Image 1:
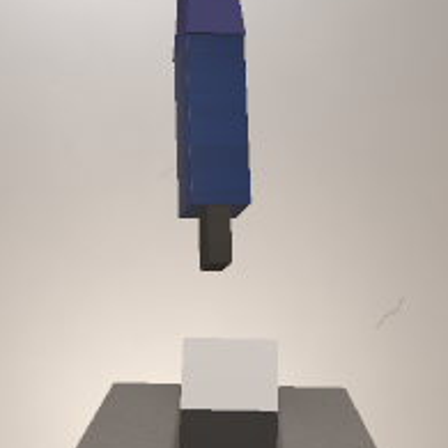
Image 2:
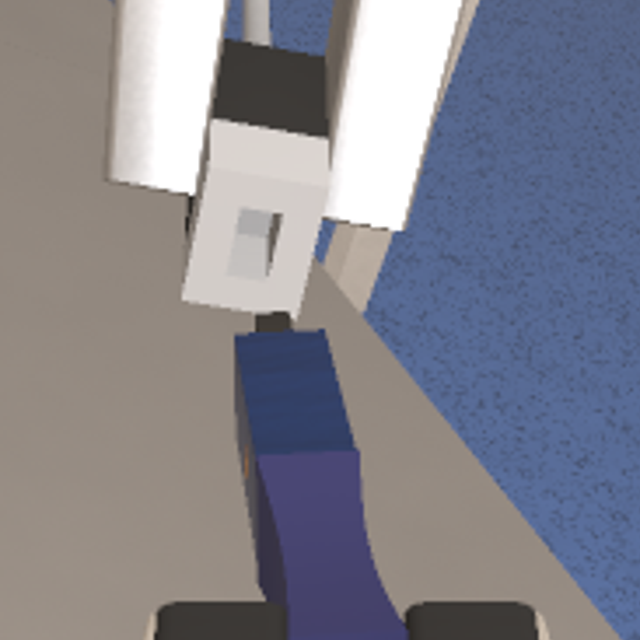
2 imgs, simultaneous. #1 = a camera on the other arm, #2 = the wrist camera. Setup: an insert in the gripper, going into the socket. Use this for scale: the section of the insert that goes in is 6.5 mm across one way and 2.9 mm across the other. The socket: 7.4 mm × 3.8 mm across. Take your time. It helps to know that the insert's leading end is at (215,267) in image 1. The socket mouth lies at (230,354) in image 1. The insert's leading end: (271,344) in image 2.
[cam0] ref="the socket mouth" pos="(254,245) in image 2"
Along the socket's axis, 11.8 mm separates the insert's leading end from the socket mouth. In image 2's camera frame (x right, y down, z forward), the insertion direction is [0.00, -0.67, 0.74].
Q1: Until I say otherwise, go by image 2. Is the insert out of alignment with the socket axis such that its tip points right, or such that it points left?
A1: Left
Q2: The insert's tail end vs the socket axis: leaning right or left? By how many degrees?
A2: 5.4° right
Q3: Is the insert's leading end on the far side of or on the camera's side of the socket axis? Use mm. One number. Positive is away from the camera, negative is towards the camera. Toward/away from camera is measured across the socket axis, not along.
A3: +2.4
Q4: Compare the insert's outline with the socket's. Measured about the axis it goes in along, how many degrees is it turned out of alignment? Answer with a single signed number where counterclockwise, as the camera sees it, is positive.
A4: +11.4 degrees
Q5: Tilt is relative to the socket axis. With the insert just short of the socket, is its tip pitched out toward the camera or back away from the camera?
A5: Back away from the camera
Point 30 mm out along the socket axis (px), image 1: (235,130)
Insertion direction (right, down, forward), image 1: [-0.02, 0.93, -0.36]
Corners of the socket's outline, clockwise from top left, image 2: (240,207), (283,214), (266,282), (225,275)
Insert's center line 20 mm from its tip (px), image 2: (295,458)
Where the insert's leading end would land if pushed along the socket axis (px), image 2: (272,267)
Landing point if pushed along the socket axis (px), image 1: (213,358)
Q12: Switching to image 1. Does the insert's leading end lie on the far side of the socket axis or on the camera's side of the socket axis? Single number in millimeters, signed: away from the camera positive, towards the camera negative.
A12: +2.0
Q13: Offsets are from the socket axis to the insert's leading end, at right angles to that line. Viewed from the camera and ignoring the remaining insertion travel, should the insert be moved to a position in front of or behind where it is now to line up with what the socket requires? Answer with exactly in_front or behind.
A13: in_front
